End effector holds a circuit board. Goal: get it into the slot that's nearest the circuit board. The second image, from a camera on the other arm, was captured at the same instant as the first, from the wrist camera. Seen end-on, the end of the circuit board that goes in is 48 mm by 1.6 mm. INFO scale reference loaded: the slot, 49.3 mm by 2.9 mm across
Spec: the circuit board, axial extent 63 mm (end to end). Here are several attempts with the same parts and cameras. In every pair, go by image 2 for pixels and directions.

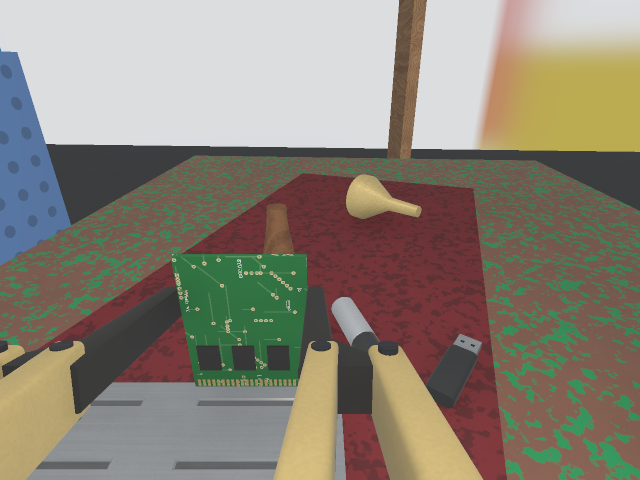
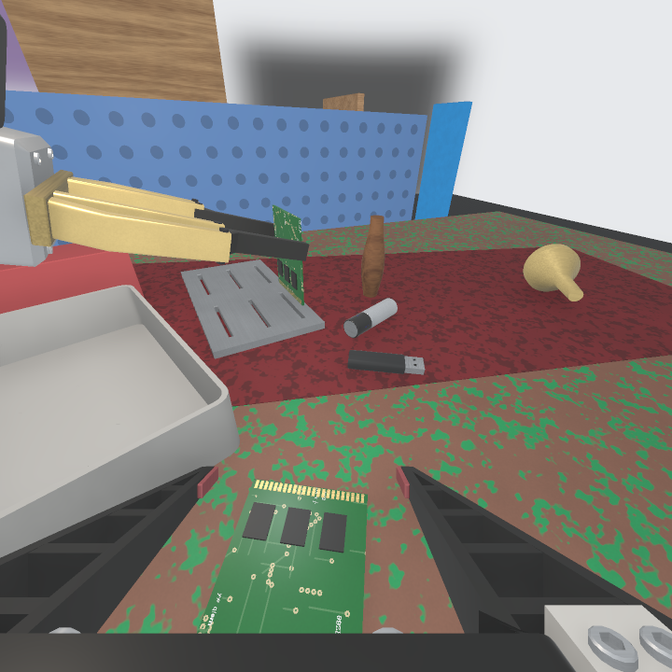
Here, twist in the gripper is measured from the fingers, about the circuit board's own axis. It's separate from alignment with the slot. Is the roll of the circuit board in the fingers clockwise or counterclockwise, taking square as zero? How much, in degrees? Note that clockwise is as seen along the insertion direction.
0.0°

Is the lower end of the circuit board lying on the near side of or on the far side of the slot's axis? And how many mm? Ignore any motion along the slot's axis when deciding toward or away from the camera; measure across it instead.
0.0 mm

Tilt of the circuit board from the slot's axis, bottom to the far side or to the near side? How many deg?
0.0°

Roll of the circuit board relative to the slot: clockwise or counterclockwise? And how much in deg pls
0.0°
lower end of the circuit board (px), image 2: (290, 293)
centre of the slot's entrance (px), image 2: (291, 304)

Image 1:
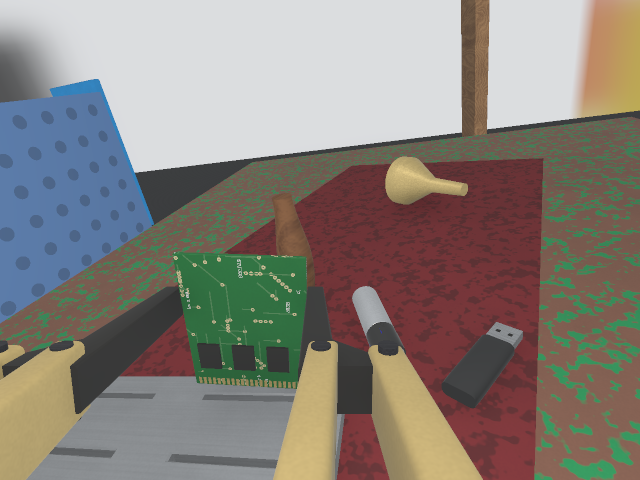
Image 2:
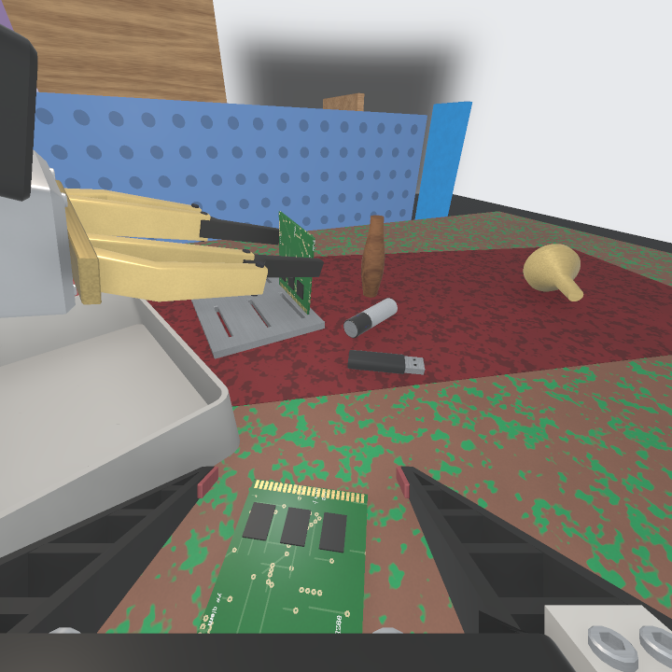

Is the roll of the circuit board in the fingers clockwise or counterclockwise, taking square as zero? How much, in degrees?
clockwise, 4.1°

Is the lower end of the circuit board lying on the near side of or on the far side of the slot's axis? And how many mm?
far side, 1.9 mm

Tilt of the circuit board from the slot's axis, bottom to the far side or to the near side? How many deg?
far side, 8.5°

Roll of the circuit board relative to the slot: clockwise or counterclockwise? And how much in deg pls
counterclockwise, 5.5°
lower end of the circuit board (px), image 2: (293, 298)
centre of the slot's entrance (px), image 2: (291, 304)
